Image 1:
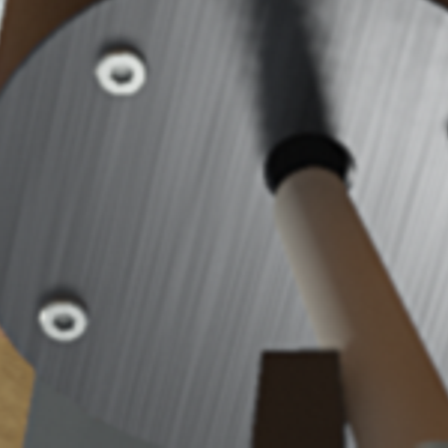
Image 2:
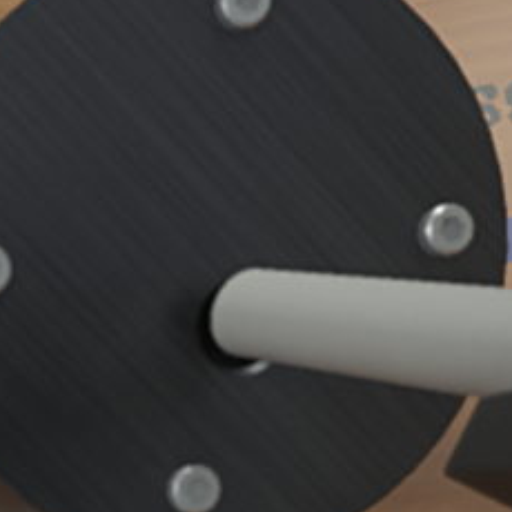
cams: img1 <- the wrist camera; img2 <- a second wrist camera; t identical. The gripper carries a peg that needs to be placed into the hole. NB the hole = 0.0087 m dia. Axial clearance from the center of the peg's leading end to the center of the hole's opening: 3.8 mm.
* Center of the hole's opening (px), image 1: (309, 171)
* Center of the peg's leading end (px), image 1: (312, 209)
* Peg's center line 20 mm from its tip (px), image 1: (351, 300)
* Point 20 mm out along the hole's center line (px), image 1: (324, 311)
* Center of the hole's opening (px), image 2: (241, 326)
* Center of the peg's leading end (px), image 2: (248, 312)
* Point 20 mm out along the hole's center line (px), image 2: (365, 292)
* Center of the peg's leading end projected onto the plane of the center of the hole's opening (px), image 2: (228, 318)
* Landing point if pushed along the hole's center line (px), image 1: (310, 184)
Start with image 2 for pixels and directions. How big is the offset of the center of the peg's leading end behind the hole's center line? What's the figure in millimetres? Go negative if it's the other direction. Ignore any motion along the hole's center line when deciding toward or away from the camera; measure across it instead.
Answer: -1.2
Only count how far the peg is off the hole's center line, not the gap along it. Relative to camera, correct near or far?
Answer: Far
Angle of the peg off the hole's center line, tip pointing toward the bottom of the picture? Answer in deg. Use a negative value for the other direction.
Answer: -16
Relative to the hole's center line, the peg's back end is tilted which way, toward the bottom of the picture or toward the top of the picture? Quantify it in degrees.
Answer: 16 degrees down
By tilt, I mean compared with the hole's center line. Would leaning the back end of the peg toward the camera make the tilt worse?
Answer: No
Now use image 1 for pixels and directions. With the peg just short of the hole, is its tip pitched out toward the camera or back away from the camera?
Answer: Back away from the camera
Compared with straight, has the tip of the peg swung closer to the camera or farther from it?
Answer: farther
